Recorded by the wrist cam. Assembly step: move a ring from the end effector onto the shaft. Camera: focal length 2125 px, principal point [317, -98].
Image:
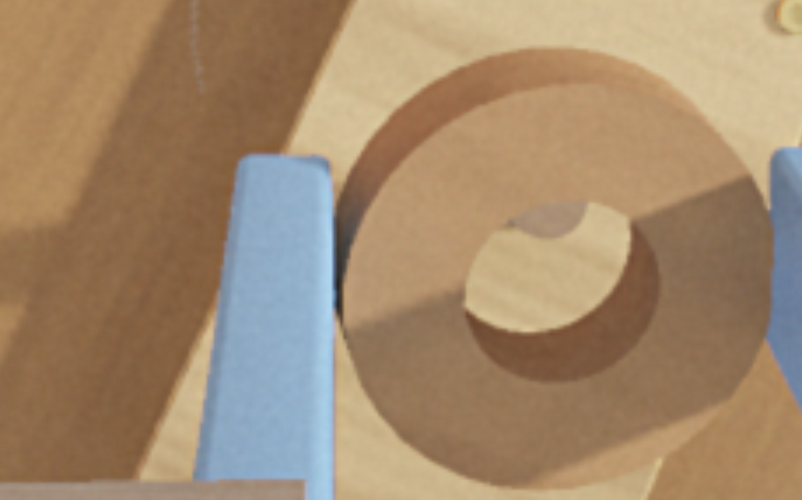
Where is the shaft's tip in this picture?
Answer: [546, 196]
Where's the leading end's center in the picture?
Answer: [537, 245]
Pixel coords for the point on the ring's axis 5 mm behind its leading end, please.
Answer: [551, 271]
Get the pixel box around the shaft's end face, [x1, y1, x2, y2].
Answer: [504, 154, 588, 239]
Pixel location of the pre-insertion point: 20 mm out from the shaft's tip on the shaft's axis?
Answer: [570, 203]
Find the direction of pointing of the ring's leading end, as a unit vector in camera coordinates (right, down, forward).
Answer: [-0.13, -0.27, 0.96]
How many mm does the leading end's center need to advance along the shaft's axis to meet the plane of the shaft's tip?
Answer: Can't tell exactly when looking along the axis: probably 5 to 25 mm. A look from the side would help.
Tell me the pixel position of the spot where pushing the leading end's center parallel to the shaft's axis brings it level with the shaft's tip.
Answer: [523, 238]
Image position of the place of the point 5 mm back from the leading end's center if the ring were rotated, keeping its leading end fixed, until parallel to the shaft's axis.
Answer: [542, 248]
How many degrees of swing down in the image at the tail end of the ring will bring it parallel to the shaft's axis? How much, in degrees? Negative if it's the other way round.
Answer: -22
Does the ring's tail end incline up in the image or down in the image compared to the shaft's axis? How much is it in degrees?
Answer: Down, 22°
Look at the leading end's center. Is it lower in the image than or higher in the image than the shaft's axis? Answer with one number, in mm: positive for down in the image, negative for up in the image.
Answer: 3.6
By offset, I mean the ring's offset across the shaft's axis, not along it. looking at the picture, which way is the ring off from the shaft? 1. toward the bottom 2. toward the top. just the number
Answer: 1
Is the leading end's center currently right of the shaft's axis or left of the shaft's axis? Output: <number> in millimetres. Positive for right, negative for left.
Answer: -2.1
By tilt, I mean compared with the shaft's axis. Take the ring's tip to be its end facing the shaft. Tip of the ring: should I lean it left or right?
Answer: Right.
